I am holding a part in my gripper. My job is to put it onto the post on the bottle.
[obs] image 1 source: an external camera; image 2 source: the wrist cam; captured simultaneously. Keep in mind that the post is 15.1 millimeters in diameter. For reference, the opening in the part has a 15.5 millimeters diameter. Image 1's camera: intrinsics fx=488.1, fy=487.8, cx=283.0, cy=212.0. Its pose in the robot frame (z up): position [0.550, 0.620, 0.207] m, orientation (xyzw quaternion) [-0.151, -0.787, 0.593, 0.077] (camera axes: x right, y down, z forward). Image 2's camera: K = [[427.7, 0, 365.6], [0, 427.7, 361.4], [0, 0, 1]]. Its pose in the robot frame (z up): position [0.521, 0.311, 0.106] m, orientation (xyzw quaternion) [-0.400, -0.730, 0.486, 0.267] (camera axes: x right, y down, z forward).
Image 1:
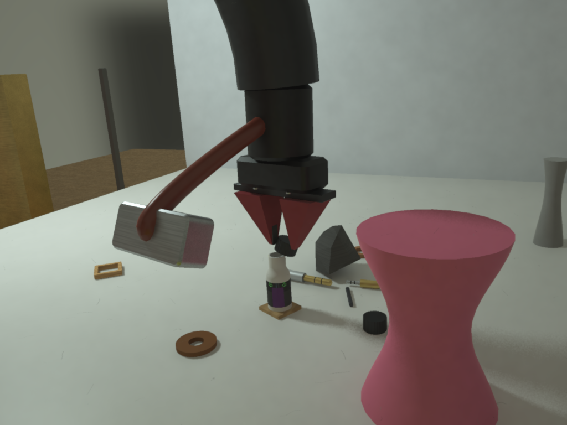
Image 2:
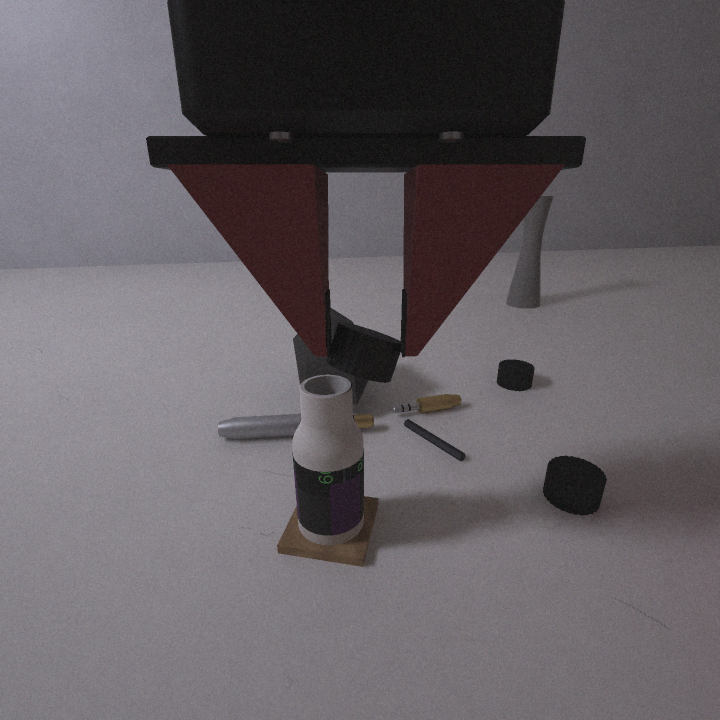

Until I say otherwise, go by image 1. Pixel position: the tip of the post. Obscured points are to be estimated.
(276, 254)

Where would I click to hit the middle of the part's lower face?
(284, 251)

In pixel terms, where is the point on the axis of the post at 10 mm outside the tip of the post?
(275, 243)

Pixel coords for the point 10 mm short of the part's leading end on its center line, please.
(288, 241)

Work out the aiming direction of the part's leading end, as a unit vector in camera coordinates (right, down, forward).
[-0.32, 0.90, 0.29]

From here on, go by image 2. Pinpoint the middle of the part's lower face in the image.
(358, 370)

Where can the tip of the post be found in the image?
(325, 385)

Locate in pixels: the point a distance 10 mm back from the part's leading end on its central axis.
(369, 336)

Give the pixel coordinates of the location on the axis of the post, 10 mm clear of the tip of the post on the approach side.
(324, 352)

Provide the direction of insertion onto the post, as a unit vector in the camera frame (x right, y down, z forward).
[0.00, 0.92, 0.39]

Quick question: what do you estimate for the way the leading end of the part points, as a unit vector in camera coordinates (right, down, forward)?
[-0.31, 0.94, 0.16]

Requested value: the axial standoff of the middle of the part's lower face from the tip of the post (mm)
4.6 mm

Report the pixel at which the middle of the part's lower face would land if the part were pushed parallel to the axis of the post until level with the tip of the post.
(358, 385)

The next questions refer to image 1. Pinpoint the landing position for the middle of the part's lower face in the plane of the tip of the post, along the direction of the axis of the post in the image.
(285, 256)

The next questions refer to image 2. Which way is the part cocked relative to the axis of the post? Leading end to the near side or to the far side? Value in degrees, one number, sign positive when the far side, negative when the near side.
-12

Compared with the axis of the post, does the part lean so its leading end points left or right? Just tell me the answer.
left

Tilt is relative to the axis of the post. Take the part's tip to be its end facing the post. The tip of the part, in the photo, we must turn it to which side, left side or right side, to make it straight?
right

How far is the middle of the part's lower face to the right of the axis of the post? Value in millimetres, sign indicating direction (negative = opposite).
+9.3

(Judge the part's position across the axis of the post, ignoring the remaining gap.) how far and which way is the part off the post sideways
9.3 mm right

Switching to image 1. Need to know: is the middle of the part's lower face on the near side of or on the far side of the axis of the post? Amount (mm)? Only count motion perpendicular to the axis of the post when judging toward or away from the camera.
near side, 6.0 mm

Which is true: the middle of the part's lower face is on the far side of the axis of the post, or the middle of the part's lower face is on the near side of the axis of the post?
near side
